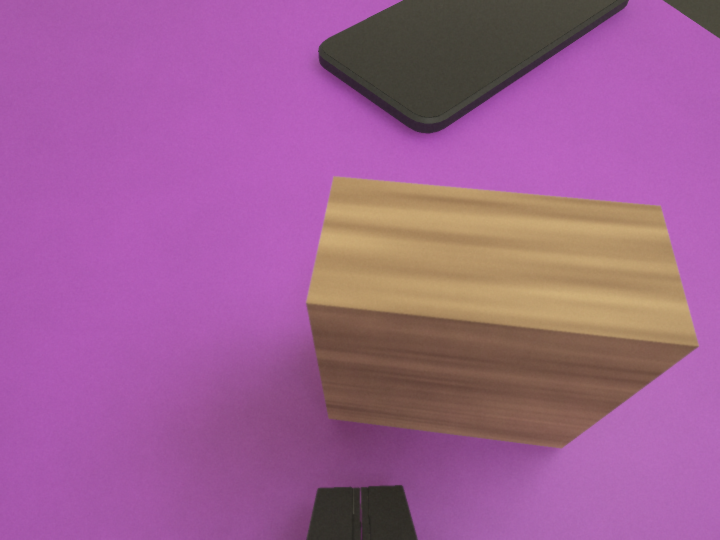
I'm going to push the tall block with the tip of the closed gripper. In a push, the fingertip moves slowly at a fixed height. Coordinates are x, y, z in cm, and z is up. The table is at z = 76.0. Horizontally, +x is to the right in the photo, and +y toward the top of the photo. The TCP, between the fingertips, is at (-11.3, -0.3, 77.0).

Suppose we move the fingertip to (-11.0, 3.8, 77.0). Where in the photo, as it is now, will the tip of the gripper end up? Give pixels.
(372, 355)

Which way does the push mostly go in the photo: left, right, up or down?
up

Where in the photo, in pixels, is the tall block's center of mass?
(464, 331)

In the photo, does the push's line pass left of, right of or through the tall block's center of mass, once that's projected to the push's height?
Left of it

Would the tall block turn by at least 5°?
Yes

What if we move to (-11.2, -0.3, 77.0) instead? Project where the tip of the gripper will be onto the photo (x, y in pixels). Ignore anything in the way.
(365, 514)

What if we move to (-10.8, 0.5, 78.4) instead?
(382, 467)

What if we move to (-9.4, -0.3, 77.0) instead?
(437, 514)

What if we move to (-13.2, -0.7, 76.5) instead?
(281, 536)
